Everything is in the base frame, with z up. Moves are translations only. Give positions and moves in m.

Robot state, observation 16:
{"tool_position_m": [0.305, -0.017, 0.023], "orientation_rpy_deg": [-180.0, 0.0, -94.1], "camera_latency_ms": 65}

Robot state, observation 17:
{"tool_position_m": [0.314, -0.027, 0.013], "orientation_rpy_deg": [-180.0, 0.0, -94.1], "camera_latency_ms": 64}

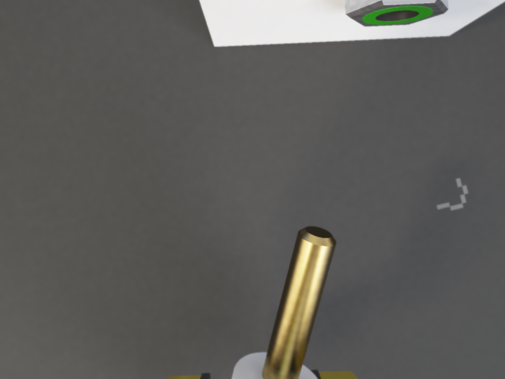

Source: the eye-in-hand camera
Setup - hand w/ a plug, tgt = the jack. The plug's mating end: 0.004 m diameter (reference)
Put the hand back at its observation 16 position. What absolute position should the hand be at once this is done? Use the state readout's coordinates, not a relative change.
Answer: [0.305, -0.017, 0.023]
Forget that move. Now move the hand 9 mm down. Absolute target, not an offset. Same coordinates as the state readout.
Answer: [0.314, -0.027, 0.004]
